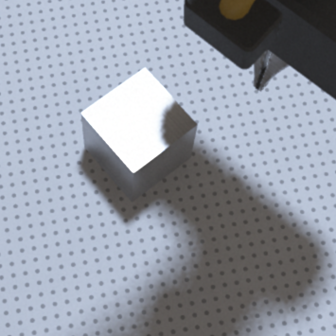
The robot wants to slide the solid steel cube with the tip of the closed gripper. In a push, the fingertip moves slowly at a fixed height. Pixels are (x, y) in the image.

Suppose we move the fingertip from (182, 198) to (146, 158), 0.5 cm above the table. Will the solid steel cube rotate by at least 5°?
No
